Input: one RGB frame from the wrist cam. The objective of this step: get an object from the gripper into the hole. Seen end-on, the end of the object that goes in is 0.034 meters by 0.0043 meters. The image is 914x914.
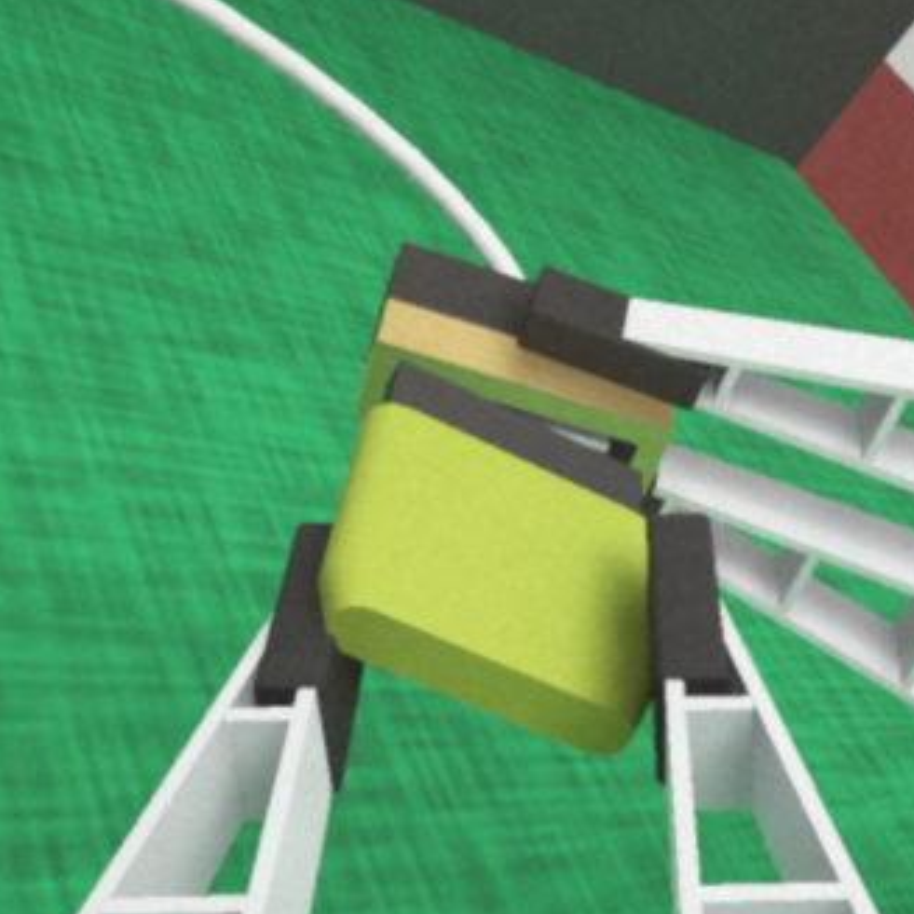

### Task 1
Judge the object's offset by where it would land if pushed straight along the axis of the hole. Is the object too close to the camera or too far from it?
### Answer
Too close
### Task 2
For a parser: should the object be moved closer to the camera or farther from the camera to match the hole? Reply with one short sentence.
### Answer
It should be moved farther from the camera.
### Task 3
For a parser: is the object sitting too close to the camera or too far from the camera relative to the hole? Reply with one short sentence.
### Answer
It is too close to the camera.
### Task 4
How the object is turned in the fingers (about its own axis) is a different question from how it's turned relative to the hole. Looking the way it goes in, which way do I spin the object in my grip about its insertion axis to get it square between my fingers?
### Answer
Counterclockwise
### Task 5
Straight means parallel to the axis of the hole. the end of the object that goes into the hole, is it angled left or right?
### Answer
right
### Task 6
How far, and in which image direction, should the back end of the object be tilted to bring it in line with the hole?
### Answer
2° to the right
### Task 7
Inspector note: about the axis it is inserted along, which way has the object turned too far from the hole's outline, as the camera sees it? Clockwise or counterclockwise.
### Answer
clockwise
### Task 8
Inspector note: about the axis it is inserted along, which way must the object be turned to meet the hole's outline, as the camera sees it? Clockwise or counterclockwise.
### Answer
counterclockwise
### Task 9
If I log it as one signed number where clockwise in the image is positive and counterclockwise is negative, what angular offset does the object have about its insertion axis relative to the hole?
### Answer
9°
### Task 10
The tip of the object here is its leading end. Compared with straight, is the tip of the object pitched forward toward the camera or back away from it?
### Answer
The tip is pitched forward toward the camera.
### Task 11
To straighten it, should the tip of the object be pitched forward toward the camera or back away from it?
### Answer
The tip should be pitched back away from the camera.
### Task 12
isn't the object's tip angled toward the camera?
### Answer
yes
